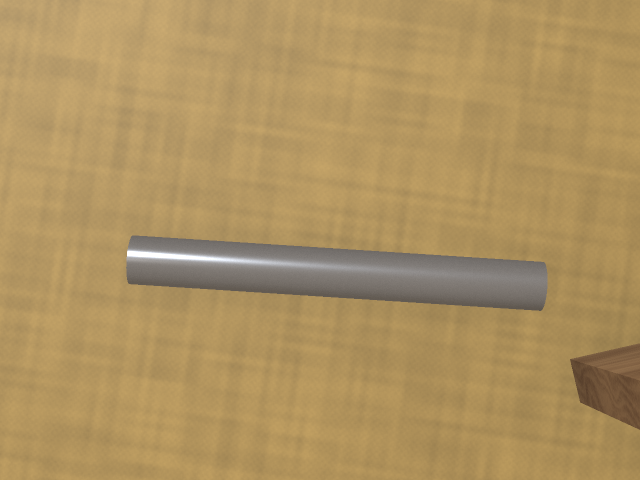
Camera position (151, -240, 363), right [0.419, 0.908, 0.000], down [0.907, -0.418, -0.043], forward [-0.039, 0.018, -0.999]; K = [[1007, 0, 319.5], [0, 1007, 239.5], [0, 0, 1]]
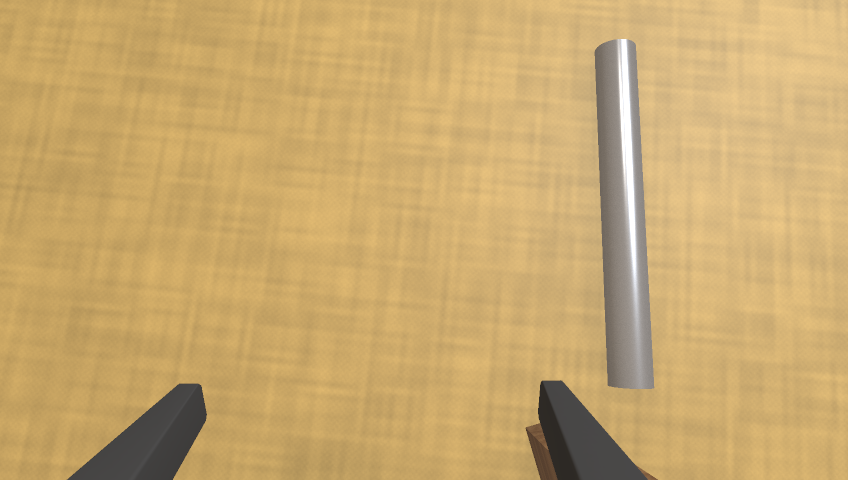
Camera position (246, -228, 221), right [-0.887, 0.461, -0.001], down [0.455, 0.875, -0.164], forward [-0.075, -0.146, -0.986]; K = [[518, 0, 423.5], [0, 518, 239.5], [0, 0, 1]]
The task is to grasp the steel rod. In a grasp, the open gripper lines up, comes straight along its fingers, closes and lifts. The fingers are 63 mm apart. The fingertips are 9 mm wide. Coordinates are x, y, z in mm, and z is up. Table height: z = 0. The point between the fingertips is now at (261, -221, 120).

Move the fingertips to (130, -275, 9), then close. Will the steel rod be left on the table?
No.

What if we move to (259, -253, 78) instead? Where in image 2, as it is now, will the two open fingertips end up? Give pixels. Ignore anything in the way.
(229, 269) and (456, 267)

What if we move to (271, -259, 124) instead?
(69, 243) and (400, 240)

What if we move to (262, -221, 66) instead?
(278, 375) and (494, 374)

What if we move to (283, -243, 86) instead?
(145, 342) and (391, 340)

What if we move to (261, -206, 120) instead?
(237, 476) and (579, 472)

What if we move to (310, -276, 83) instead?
(12, 279) and (248, 277)
